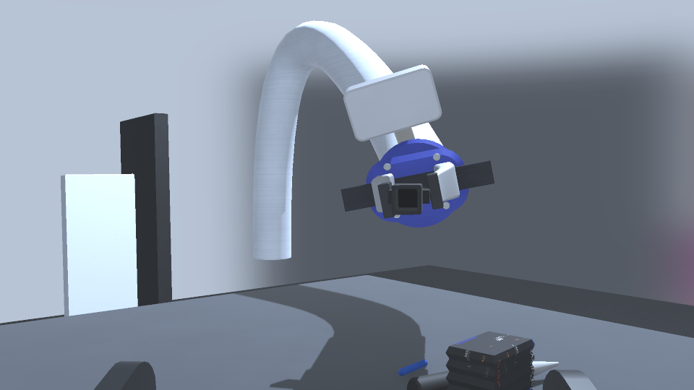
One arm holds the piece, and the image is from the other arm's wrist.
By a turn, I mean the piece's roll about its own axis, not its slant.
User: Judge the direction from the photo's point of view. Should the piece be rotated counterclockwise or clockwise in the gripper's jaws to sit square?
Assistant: Counterclockwise
